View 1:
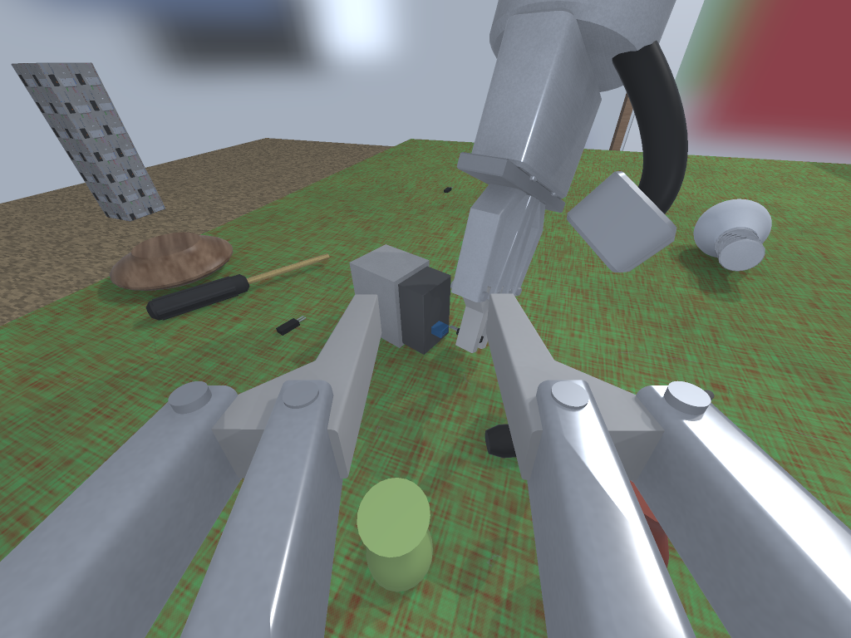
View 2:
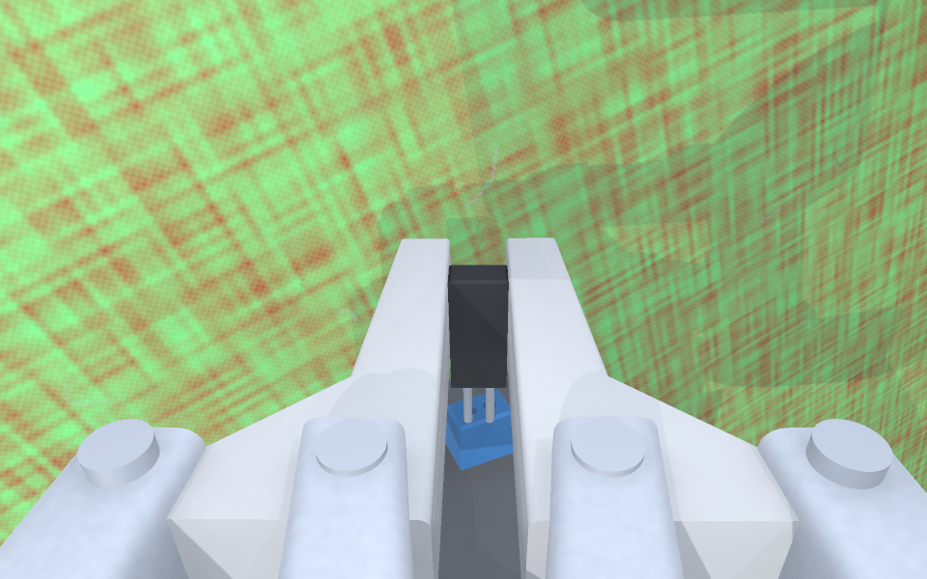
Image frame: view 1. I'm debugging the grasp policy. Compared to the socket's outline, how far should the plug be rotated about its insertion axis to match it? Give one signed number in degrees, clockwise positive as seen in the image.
-25°
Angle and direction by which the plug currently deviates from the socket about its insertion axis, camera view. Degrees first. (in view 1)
25° clockwise
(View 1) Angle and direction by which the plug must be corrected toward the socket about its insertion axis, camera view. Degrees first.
25° counterclockwise
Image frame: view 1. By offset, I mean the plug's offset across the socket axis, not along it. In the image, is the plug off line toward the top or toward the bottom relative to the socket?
Toward the top
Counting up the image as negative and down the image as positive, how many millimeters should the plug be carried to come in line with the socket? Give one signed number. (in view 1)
+4.3 mm
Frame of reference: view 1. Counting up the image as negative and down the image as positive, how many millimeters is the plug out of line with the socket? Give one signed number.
-4.3 mm
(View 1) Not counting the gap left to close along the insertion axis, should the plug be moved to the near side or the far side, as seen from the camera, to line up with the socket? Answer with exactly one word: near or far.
far
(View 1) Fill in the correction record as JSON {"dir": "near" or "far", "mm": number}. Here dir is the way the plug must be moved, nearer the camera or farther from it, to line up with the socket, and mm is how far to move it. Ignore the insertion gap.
{"dir": "far", "mm": 1.5}
